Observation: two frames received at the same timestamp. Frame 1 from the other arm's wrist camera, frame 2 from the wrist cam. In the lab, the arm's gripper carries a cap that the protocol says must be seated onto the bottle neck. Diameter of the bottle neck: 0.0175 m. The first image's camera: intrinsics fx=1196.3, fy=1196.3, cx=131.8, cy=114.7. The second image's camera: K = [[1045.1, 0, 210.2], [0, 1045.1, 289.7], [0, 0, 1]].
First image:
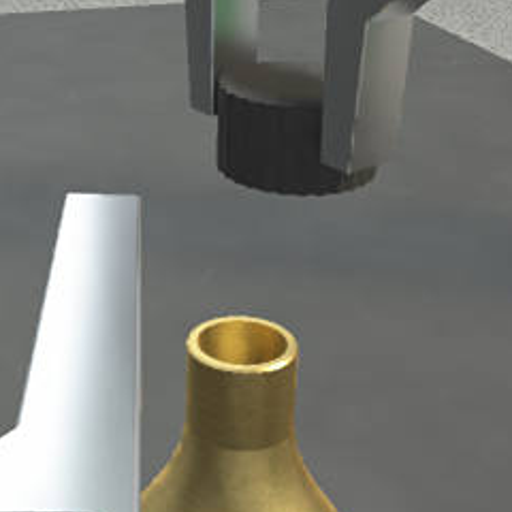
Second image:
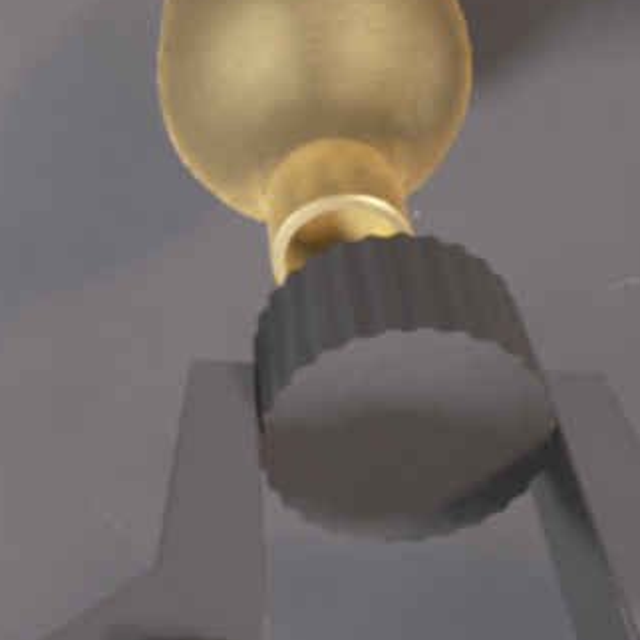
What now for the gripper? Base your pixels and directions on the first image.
Shift the cap 7.2 mm left and 6.1 mm closer to the camera. Then push it straight on.

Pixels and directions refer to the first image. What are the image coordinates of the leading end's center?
[295, 166]

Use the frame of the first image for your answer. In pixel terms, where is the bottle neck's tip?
[242, 342]

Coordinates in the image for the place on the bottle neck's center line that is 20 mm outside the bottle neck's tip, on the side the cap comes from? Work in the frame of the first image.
[246, 225]

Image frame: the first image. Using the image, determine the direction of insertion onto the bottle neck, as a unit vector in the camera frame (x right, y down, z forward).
[0.00, 0.95, 0.32]

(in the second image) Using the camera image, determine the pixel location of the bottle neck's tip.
[343, 259]

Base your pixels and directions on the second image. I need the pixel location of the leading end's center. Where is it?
[384, 342]

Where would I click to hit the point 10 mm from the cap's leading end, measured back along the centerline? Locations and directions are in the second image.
[399, 415]

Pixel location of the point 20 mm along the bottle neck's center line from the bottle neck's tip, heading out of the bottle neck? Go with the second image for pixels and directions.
[361, 366]

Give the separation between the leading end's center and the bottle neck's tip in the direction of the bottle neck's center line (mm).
27.7 mm

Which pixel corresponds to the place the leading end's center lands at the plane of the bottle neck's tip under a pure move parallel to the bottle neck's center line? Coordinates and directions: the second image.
[354, 191]

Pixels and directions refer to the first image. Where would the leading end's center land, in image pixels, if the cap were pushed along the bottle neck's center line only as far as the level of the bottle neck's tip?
[288, 326]
